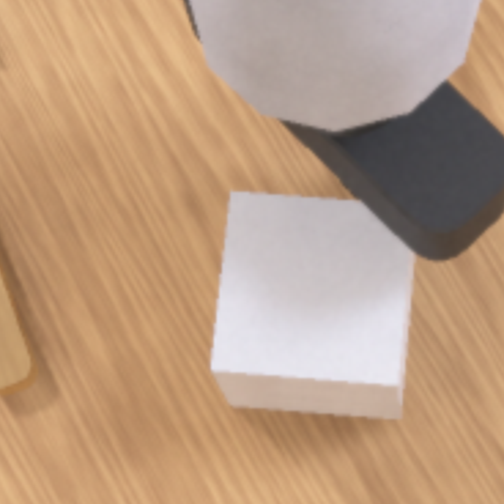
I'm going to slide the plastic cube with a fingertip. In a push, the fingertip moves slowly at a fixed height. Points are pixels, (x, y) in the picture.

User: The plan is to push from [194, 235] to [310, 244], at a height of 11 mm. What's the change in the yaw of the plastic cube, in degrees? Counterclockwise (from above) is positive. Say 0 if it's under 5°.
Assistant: -38
